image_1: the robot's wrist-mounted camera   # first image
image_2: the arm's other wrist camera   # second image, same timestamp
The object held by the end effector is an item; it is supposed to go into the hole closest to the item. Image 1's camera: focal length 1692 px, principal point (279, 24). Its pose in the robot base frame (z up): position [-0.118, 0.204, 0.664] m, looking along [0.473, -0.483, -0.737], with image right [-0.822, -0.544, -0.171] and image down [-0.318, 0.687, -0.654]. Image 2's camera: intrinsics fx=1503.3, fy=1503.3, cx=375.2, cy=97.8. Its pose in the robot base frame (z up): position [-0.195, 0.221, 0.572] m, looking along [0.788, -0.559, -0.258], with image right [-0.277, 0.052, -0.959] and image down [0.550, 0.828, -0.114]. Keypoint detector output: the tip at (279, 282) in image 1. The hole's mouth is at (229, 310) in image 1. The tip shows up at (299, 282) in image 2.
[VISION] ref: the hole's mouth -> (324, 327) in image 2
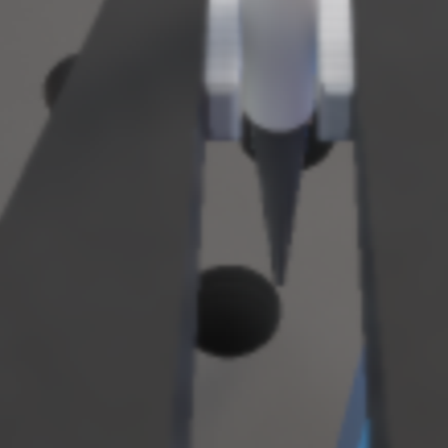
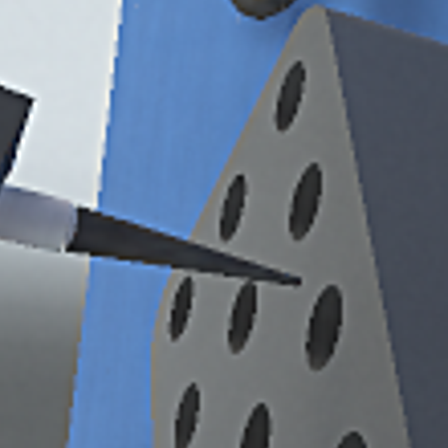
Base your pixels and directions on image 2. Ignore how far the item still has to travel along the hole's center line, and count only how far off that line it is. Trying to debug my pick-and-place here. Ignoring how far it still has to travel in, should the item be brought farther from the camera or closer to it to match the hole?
Farther
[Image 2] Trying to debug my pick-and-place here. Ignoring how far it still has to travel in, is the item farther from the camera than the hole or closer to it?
Closer
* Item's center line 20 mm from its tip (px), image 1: (279, 150)
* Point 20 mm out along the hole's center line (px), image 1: (223, 190)
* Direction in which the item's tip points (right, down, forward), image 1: [0.00, 0.65, 0.76]
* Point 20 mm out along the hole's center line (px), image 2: (151, 291)
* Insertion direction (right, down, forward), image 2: [0.90, 0.25, 0.36]
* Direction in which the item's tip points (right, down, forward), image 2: [0.91, 0.26, 0.33]
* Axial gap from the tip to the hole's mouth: 0.5 cm
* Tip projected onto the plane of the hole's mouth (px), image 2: (338, 291)
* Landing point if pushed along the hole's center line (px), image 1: (279, 308)
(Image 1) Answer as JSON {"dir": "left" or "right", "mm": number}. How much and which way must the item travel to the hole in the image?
{"dir": "left", "mm": 5}
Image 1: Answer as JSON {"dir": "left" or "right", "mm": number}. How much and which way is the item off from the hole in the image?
{"dir": "right", "mm": 5}
